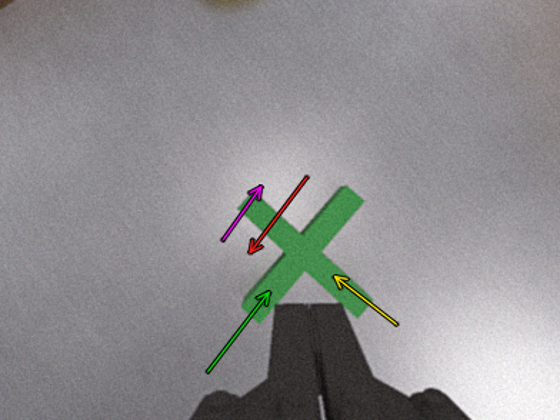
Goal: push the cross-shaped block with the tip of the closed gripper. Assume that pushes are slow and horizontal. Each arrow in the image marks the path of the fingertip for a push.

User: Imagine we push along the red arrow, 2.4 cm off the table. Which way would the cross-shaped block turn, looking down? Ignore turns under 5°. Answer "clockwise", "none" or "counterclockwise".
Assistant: counterclockwise
